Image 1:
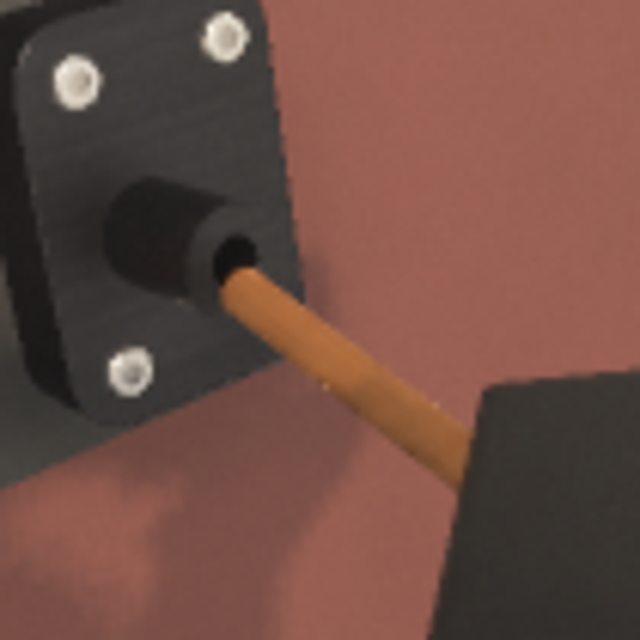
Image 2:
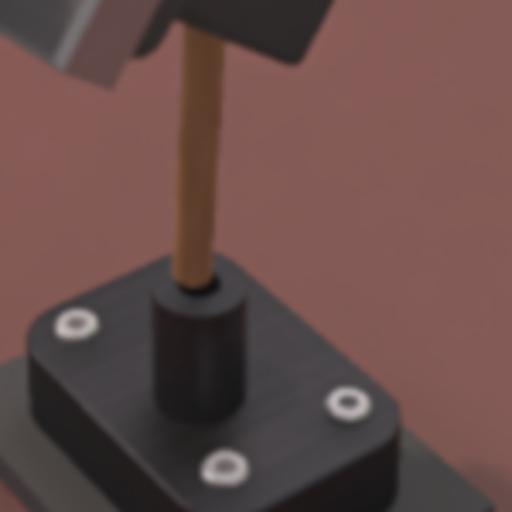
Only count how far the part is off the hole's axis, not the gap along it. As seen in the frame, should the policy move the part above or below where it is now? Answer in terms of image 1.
Above
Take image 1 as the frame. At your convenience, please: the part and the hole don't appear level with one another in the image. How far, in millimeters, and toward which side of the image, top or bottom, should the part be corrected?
Toward the top, 2 mm
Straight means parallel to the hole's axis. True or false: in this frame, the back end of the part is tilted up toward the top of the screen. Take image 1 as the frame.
False
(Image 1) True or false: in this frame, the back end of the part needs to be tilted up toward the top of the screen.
True
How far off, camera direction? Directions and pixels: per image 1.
1 mm too close to the camera.
